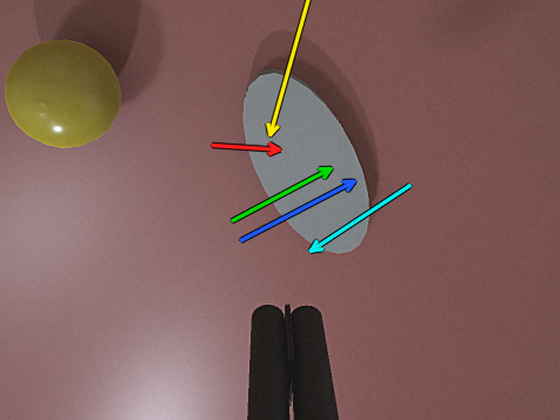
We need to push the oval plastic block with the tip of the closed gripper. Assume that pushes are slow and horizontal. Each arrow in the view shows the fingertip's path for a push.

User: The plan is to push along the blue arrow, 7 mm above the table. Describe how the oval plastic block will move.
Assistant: It slides, and turns counterclockwise by about 45° (seen from above).
